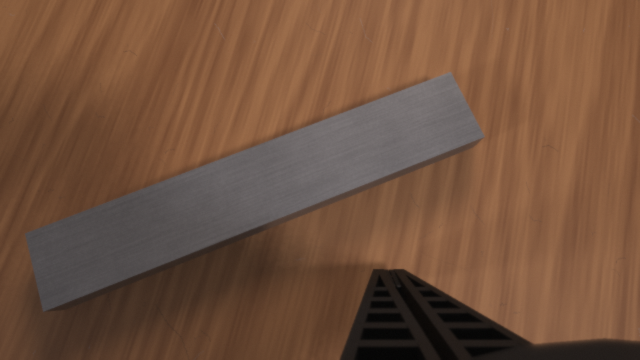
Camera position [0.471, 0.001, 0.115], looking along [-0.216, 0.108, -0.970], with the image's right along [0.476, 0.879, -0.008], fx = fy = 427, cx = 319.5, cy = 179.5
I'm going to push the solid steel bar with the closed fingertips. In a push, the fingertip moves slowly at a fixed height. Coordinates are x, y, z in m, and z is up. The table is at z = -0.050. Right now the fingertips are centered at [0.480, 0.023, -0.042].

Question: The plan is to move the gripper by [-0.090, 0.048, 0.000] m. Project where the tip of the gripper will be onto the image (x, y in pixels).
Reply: [375, 28]

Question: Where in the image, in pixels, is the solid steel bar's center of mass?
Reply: [262, 187]

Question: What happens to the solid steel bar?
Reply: It slides, and turns counterclockwise by about 35° (seen from above).

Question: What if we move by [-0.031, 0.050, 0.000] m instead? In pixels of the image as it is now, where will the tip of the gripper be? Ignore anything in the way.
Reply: [459, 144]

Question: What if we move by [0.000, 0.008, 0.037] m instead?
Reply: [434, 264]

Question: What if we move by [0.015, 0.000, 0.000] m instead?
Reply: [409, 319]
